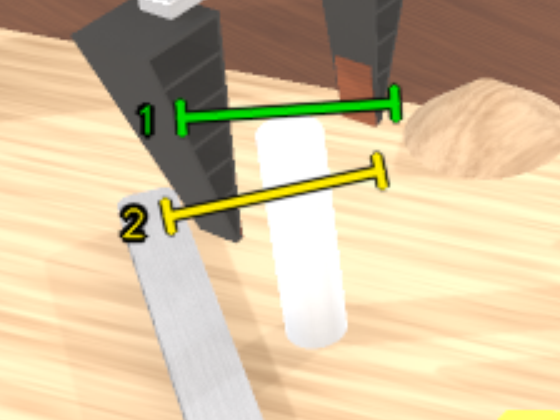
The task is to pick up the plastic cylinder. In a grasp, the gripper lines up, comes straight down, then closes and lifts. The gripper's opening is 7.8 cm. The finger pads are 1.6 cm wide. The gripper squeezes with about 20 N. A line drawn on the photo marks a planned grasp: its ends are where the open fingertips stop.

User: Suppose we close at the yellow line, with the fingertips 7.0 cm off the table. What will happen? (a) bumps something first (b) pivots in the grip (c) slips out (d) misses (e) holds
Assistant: e
